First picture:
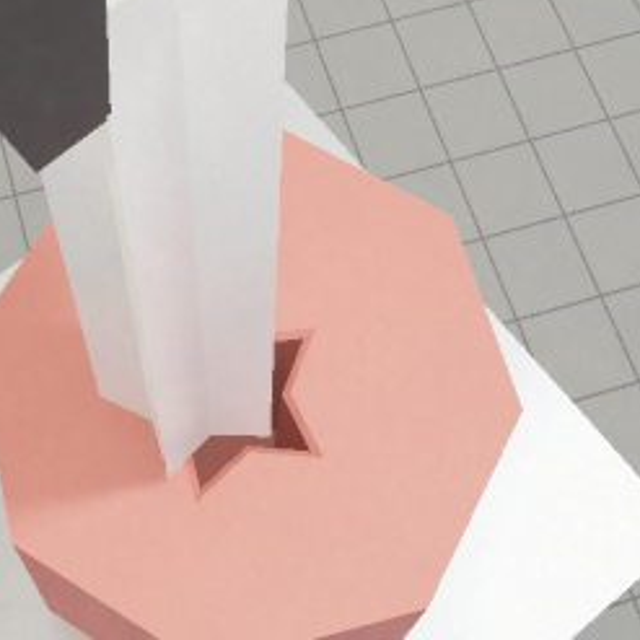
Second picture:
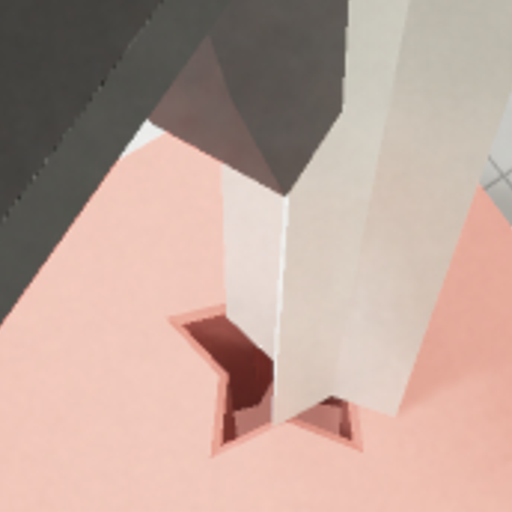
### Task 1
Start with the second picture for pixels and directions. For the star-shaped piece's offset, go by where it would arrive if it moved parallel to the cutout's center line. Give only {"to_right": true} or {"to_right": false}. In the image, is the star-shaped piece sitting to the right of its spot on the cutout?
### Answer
{"to_right": true}

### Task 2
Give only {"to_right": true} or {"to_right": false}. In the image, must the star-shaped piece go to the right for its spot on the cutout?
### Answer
{"to_right": false}

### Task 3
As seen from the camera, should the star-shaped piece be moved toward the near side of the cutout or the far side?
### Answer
near

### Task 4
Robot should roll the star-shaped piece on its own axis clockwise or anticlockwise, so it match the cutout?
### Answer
clockwise

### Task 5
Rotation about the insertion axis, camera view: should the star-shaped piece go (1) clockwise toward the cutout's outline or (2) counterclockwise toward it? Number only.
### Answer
1

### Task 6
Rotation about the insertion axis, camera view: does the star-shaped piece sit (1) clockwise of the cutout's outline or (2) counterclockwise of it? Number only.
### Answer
2

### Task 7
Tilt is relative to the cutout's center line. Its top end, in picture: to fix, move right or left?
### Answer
left

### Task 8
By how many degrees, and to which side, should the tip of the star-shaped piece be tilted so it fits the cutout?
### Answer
2.0° to the right
